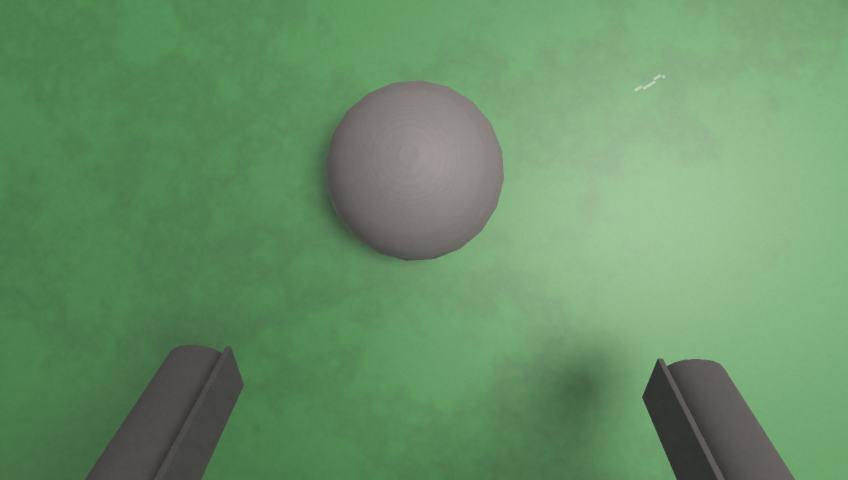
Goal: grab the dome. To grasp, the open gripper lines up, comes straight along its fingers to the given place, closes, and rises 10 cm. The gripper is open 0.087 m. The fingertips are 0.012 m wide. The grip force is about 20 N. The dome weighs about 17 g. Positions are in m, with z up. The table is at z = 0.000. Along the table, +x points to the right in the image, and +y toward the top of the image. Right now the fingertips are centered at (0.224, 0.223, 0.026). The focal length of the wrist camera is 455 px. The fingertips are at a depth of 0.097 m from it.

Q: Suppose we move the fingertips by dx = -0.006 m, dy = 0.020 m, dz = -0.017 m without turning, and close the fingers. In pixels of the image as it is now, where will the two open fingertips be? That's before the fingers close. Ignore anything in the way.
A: (245, 271) and (593, 278)

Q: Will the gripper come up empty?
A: Yes
